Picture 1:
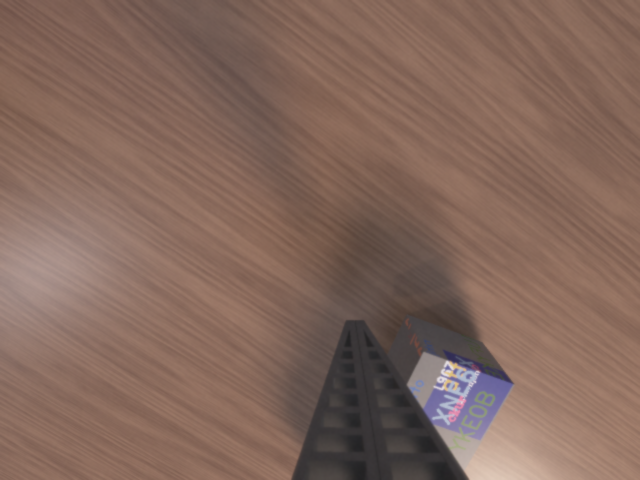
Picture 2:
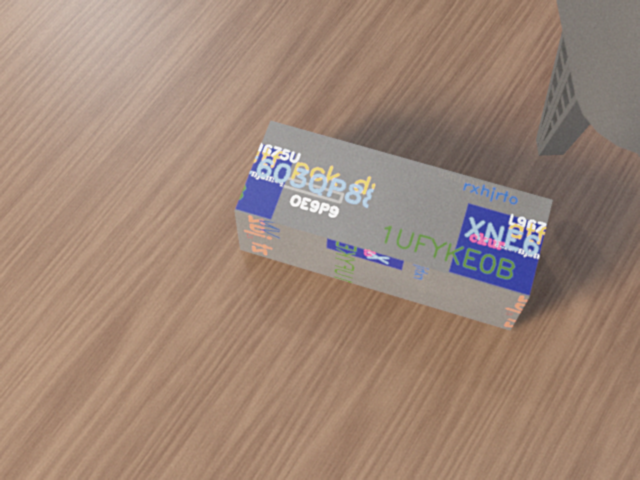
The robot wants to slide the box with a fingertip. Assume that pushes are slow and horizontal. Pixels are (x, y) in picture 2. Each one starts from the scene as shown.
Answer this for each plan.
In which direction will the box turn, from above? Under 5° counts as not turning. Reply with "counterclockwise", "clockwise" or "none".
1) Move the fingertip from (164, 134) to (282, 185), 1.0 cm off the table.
none
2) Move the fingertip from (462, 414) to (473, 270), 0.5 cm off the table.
counterclockwise
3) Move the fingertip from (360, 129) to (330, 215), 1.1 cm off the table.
counterclockwise
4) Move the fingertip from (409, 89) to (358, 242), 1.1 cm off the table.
counterclockwise
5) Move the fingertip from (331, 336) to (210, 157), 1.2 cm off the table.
clockwise
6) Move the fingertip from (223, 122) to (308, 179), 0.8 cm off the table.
none
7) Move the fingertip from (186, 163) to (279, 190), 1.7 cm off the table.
none
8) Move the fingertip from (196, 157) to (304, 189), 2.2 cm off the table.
none
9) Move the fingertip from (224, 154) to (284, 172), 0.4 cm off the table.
none
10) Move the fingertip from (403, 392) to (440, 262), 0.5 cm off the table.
counterclockwise
